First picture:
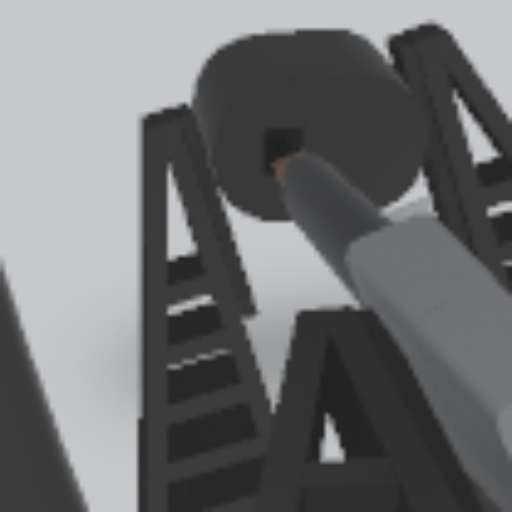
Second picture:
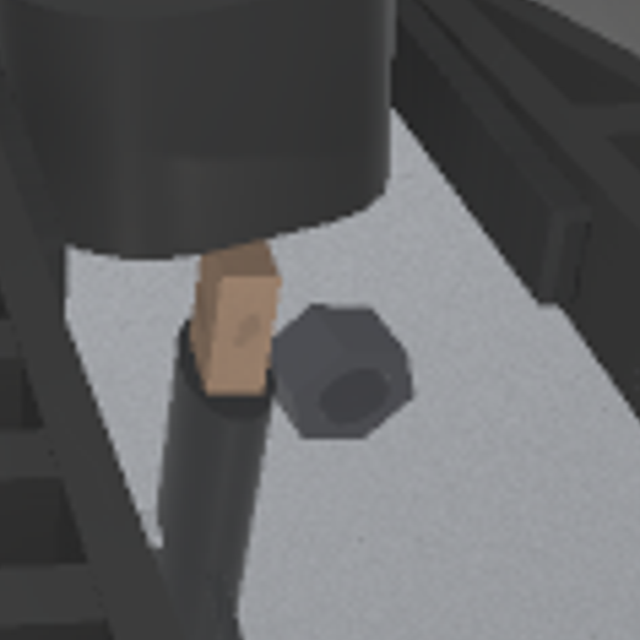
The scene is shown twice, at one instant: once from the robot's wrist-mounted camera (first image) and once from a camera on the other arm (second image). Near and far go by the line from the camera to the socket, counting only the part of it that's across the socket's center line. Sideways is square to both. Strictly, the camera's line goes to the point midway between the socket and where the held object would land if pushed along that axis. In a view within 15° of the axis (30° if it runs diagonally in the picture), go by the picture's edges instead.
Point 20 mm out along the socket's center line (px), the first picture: [321, 229]
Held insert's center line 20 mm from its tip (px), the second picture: [213, 446]
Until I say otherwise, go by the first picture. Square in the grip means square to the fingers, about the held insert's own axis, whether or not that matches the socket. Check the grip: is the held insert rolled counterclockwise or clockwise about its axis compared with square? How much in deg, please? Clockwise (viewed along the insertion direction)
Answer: Hard to tell from this view: somewhere between 13° counterclockwise and 43° counterclockwise. I'd look again from closer, or from another side.
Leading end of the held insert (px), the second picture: [242, 249]
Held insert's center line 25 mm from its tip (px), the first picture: [344, 229]
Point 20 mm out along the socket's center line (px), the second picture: [245, 410]
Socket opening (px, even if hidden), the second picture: [241, 155]
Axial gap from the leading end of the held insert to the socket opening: 7.1 mm
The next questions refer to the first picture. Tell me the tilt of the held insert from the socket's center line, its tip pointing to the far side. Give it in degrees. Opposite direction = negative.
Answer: 13
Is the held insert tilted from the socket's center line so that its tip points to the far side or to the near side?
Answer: Far side
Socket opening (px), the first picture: [283, 151]
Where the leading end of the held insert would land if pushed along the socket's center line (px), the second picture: [240, 155]
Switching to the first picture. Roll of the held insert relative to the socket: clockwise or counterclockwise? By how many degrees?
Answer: Hard to tell from this view: somewhere between 5° counterclockwise and 34° counterclockwise. A closer look or another angle would help.
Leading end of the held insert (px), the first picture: [296, 176]
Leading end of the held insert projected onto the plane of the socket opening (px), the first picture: [283, 150]
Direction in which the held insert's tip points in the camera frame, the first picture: [0.06, -0.15, 0.99]
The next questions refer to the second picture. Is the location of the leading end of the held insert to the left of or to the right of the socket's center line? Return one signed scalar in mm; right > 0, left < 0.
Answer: 0.0
